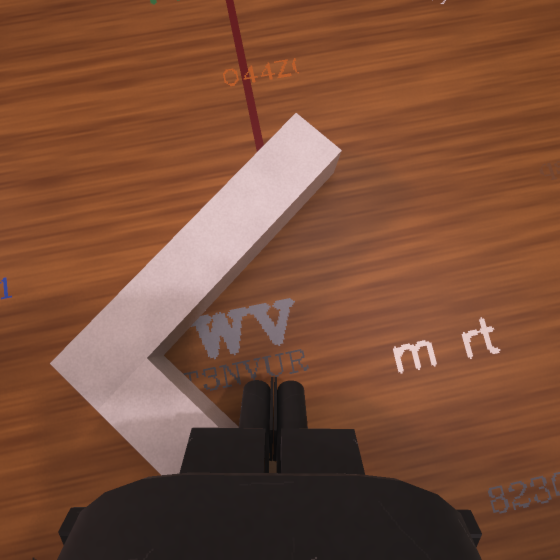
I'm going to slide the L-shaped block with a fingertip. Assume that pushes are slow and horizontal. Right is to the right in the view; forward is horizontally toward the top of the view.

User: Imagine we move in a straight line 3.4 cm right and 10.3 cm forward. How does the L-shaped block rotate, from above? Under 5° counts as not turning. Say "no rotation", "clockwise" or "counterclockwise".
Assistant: no rotation
